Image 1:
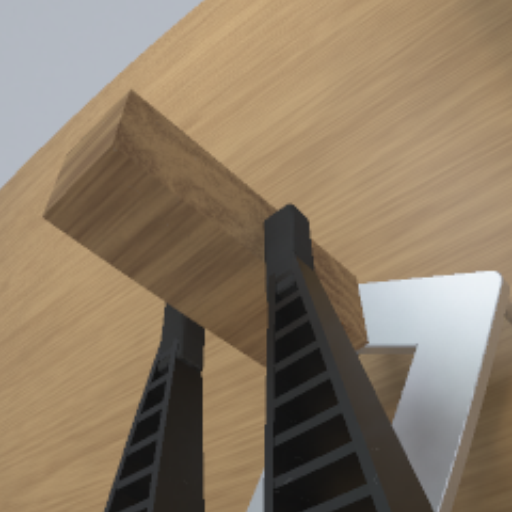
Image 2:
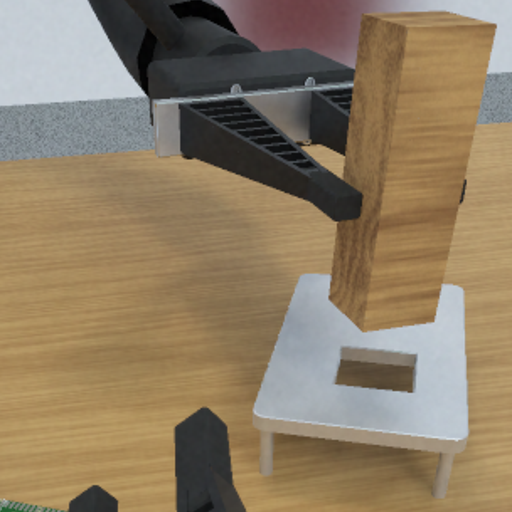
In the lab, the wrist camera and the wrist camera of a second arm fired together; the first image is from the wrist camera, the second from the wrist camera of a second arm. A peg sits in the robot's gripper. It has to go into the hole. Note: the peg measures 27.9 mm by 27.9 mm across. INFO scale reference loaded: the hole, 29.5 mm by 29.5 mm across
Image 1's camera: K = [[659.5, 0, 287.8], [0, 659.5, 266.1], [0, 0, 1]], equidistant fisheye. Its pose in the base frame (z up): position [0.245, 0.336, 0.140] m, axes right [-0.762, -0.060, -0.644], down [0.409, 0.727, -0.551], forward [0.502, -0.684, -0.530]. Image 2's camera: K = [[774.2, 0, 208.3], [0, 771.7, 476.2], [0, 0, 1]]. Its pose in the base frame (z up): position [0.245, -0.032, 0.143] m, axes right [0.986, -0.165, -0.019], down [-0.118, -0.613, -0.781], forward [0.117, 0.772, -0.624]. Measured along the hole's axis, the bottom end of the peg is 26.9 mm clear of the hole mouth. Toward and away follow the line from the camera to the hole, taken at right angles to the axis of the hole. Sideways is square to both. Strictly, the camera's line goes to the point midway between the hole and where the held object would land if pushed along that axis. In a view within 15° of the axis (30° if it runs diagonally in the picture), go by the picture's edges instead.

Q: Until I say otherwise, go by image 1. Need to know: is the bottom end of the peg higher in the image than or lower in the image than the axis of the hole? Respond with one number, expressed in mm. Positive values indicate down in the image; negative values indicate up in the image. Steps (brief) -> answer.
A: Leading end at (327,331), hole at (368,384)
Gap along the axis ≈ 26.9 mm
Pushed straight in, it lands at (375,370)
Its miss has a component of 15.8 px up in the image
Scale that way ≈ 3.0 px/mm
Offset = 15.8 / 3.0 = 5.3 mm
So: -5.3

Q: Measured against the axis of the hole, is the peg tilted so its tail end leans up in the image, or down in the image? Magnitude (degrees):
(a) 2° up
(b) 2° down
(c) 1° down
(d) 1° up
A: b

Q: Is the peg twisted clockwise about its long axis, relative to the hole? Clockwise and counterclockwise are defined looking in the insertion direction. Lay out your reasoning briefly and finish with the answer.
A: Across its leading end, its midline runs from (293,352) to (362,308)
Matched to the hole, that would run from (296,332) to (360,329)
So it's rolled about 31° counterclockwise
So: no

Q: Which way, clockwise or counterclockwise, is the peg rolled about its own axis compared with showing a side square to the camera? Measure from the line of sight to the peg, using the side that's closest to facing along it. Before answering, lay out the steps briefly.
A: Across its leading end, its midline runs from (293,352) to (362,308)
Square to the camera, that would run from (299,367) to (353,295)
So it's rolled about 32° clockwise
So: clockwise

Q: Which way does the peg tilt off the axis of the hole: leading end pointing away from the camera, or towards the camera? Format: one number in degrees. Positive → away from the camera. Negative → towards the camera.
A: -1

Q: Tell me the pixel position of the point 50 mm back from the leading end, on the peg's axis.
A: (208,242)

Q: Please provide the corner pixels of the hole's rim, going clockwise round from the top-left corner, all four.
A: (349,346), (416,345), (389,428), (321,421)

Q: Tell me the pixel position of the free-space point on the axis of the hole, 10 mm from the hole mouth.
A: (350,371)

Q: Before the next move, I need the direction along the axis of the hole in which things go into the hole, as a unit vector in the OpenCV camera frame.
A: [0.64, 0.55, 0.53]

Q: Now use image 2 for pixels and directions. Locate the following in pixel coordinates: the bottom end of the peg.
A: (380,310)

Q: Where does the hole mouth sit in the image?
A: (376,368)

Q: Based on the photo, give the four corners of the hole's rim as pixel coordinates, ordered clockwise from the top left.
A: (341,345), (416,353), (413,392), (333,383)

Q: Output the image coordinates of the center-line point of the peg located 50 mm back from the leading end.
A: (403,167)

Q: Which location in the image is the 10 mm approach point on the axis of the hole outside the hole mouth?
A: (379,345)

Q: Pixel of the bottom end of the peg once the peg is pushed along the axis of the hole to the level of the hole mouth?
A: (371,374)
